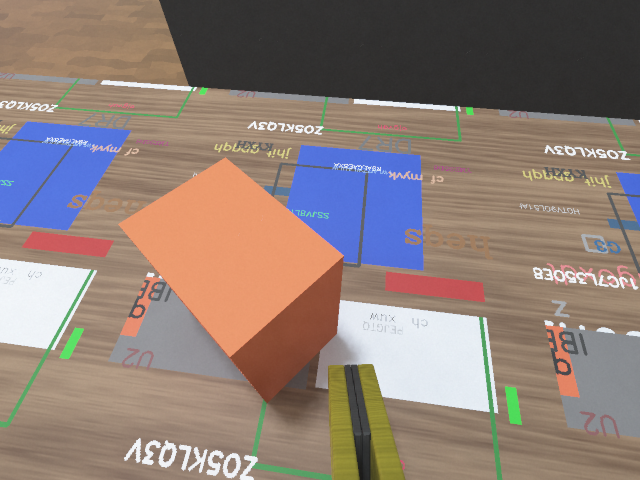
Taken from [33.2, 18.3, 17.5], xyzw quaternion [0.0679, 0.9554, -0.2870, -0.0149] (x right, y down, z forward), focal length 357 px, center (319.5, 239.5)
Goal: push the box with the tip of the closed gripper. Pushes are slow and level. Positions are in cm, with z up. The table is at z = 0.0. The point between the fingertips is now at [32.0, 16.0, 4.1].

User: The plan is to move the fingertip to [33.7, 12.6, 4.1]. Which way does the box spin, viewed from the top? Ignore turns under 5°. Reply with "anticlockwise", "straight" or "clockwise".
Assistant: anticlockwise

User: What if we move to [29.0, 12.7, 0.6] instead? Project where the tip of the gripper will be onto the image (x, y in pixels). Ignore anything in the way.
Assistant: [393, 326]

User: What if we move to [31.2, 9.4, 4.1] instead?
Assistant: [340, 235]

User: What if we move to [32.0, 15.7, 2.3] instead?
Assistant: [346, 393]

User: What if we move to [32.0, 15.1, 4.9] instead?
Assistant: [347, 360]

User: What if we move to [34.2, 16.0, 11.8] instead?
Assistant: [250, 324]
